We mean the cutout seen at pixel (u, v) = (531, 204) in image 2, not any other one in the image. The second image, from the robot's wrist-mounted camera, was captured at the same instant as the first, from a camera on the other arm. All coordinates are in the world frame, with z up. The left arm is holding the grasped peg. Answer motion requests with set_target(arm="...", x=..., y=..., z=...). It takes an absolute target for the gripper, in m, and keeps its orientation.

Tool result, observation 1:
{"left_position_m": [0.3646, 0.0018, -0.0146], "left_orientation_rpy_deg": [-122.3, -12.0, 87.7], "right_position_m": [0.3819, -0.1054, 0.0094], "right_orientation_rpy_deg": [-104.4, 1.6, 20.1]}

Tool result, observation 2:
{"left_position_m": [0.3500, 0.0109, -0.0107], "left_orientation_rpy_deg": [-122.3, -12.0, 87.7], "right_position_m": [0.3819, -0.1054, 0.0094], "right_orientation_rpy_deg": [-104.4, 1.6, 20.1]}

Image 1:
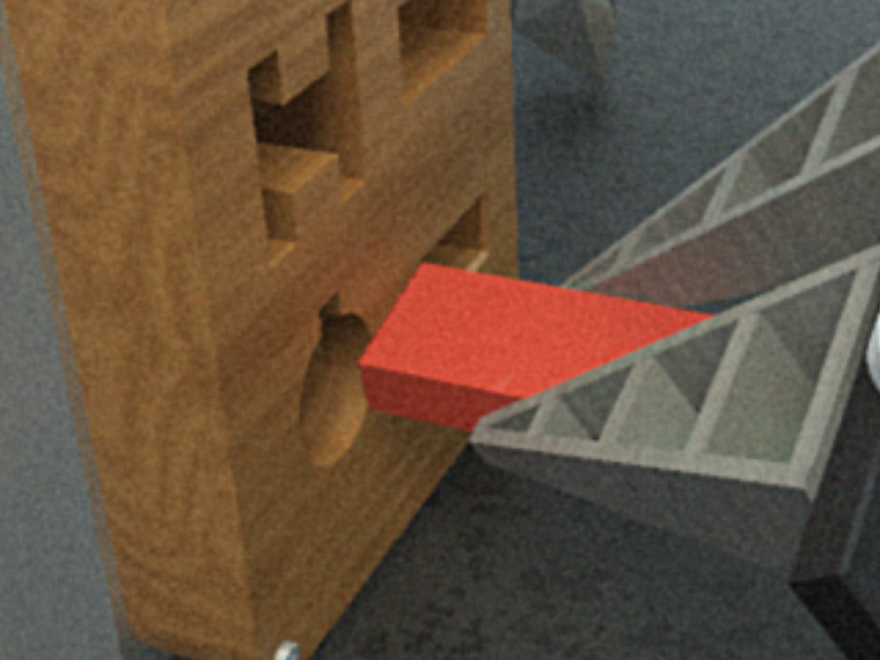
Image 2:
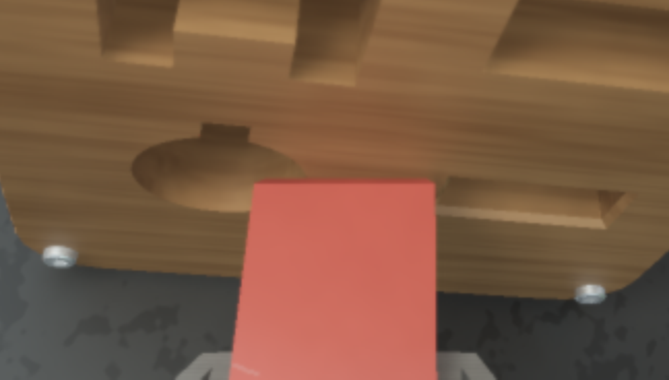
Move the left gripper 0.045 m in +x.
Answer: set_target(arm="left", x=0.3950, y=0.0109, z=-0.0107)
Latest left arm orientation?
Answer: [-122.3, -12.0, 87.7]
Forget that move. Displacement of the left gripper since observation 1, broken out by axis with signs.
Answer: [-0.0146, 0.0091, 0.0039]
